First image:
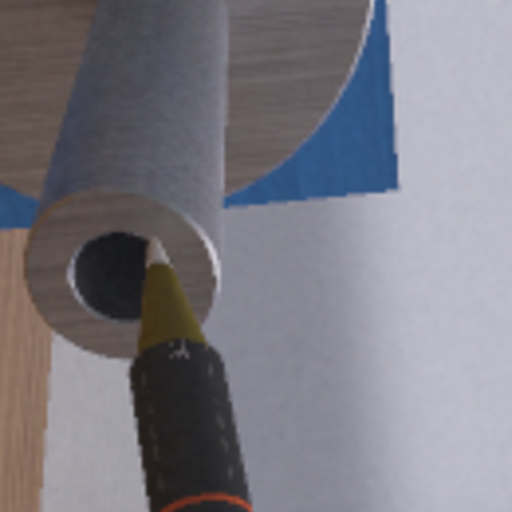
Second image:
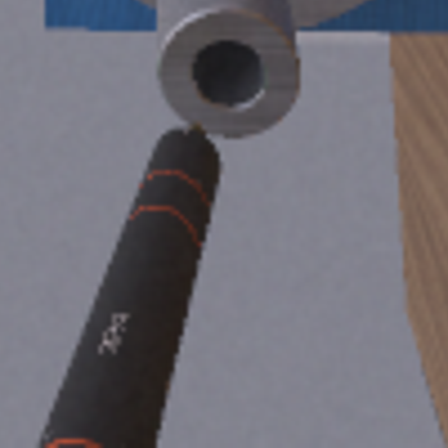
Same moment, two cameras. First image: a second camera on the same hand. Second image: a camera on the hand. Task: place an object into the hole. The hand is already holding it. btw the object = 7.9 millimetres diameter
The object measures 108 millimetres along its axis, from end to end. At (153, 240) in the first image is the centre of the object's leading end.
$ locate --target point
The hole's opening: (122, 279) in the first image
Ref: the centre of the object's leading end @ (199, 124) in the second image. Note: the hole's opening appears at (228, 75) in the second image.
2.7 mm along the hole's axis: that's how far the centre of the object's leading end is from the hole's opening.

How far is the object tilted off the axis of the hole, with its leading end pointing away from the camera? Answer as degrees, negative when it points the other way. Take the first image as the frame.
-18.1
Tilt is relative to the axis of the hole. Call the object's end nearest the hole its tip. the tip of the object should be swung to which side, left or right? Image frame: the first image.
right
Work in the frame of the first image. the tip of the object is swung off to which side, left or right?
left
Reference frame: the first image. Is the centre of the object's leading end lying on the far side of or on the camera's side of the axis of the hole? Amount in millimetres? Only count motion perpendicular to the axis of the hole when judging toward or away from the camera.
camera's side, 5.9 mm
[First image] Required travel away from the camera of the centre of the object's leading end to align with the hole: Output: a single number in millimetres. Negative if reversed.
5.9
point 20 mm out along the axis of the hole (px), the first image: (104, 397)
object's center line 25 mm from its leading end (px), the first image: (194, 471)
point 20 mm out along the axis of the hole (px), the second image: (238, 191)
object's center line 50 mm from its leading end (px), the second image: (145, 295)
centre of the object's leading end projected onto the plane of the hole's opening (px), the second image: (198, 110)
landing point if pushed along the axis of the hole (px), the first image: (155, 226)
